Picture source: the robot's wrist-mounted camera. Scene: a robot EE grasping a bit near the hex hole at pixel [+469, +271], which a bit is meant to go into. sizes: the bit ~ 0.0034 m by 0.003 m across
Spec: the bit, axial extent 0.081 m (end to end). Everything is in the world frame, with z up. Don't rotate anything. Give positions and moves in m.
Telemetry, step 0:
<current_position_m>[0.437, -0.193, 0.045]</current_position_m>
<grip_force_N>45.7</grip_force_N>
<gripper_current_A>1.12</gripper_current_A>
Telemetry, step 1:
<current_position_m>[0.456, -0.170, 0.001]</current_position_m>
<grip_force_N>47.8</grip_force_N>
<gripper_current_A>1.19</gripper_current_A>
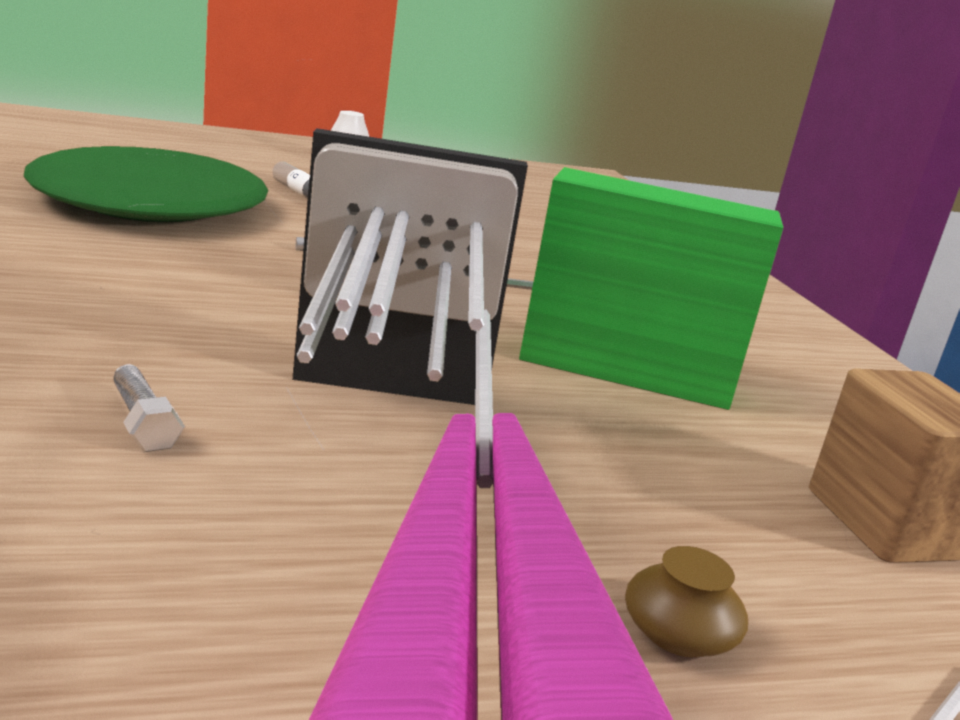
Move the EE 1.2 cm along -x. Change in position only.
[-0.012, 0.000, 0.000]
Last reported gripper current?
1.19 A
